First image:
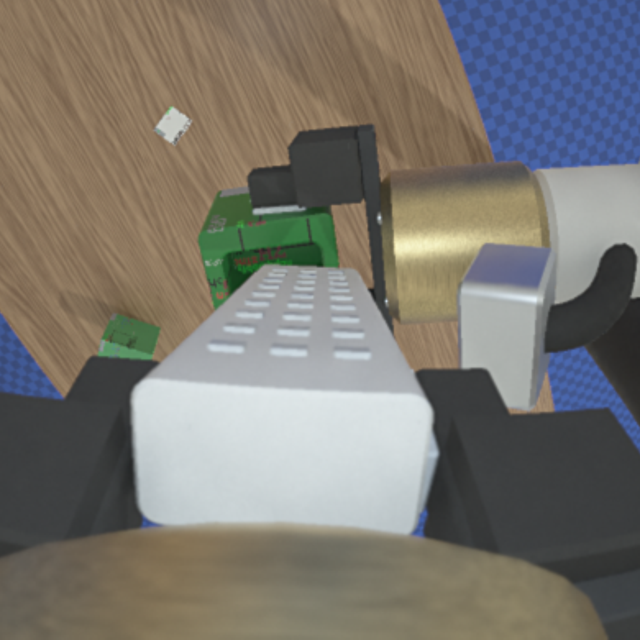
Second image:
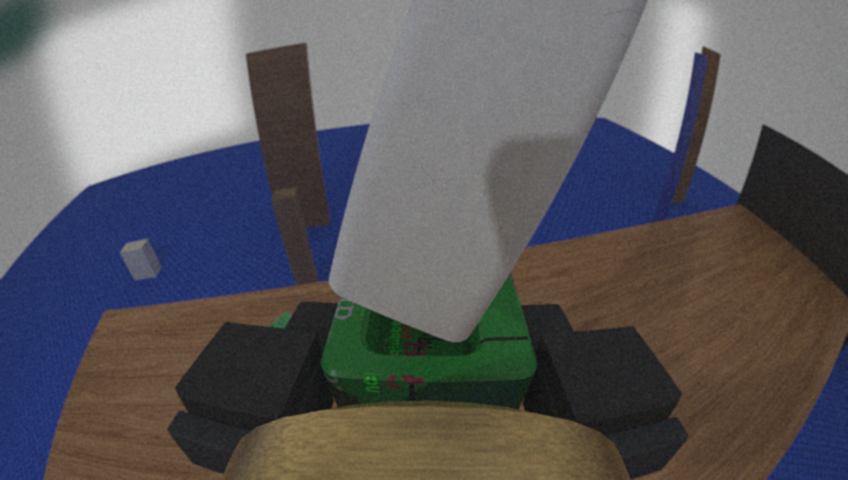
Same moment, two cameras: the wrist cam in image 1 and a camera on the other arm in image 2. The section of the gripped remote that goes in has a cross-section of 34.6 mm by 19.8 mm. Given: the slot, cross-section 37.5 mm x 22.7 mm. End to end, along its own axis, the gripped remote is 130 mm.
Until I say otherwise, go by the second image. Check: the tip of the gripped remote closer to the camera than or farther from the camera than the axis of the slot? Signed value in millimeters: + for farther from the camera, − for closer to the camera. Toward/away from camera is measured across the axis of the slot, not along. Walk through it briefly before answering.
The second image: leading end at (420, 252), slot at (424, 287)
The first image: leading end at (308, 295), slot at (273, 275)
Let g be the gap along the axis, d the offset away from the second image's camera, and s the offset to the right in the second image
s ≈ -0.6 mm
In the second image it looks 5.8 mm out along the axis: 0.76 g + 0.65 d = 5.8
In the first image it looks 12.3 mm across the axis (right is positive): -0.97 d - 0.26 s = 12.3
Solving: g = 18.3 mm, d = -12.5 mm
=> -12.5
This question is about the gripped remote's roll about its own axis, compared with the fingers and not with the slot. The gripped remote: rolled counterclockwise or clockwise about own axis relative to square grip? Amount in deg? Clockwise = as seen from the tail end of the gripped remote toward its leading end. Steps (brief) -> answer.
Across its leading end, its midline runs from (369, 230) to (472, 273)
Square in the fingers, that would run from (369, 230) to (472, 273)
So it's rolled about 0°
=> 0°
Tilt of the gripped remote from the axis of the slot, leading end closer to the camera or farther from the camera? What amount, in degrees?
Farther, 1°
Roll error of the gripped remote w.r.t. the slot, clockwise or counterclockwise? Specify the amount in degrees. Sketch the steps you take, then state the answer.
Across its leading end, its midline runs from (369, 230) to (472, 273)
Matched to the slot, that would run from (366, 235) to (472, 267)
So it's rolled about 10° clockwise
=> Clockwise, 10°
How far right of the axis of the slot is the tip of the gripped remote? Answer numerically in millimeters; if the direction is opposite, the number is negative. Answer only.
-0.6
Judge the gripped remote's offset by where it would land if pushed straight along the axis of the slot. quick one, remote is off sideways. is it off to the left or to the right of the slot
to the left
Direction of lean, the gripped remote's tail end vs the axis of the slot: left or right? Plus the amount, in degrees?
Right, 20°
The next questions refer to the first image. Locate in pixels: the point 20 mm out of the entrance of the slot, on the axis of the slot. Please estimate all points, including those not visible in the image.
(271, 301)
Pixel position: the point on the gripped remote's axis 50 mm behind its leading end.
(302, 325)
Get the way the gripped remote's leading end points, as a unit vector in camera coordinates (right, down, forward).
[0.07, -0.07, 1.00]
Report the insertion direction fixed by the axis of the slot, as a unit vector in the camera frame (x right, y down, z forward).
[0.02, -0.40, 0.92]
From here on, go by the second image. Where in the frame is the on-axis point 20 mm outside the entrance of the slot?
(423, 208)
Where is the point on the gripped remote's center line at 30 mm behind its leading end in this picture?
(496, 75)
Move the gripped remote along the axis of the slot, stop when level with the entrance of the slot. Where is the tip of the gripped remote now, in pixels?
(421, 328)
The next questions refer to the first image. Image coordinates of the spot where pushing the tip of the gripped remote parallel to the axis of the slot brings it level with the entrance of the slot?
(307, 271)
